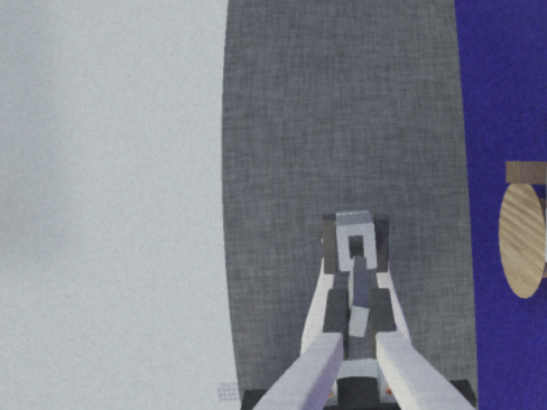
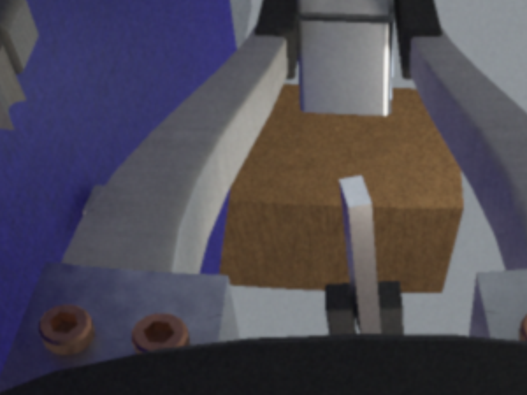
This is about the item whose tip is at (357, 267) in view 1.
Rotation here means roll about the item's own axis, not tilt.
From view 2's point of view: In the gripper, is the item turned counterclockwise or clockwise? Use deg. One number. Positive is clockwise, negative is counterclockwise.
-11.5
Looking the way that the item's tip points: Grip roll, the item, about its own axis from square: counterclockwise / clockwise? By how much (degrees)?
Clockwise, 11.5°
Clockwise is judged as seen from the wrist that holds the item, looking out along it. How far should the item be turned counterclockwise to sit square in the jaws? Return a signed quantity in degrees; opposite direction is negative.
11.5
